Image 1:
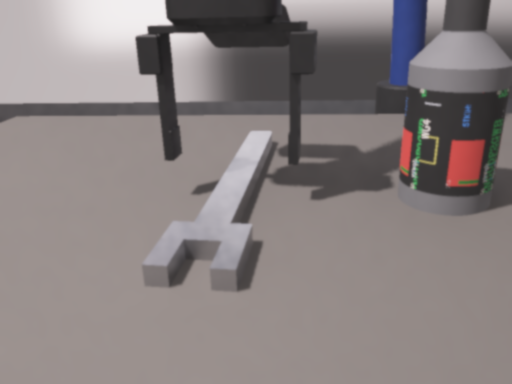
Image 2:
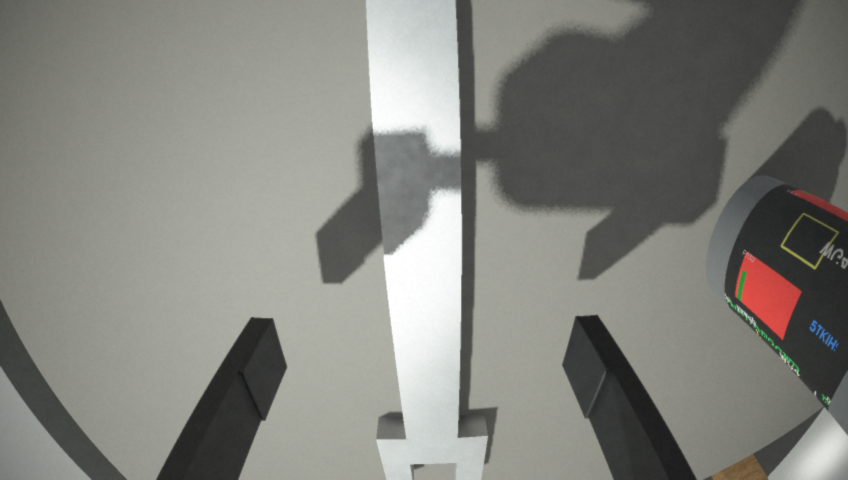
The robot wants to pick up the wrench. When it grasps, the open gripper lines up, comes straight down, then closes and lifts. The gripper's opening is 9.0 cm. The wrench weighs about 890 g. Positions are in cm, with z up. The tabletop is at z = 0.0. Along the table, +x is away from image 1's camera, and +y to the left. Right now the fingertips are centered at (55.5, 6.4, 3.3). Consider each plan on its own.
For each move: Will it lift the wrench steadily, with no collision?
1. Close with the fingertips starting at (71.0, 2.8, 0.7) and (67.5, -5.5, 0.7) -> No
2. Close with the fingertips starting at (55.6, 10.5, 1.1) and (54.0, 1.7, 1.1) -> Yes
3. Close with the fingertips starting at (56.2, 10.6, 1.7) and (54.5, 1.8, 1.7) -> No
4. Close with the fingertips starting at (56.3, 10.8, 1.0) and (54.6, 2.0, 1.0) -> Yes
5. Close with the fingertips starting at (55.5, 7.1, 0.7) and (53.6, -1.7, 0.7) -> No
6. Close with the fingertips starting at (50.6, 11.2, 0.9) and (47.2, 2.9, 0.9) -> No
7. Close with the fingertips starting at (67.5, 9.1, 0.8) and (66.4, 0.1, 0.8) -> No
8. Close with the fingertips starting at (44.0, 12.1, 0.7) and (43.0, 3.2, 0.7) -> No
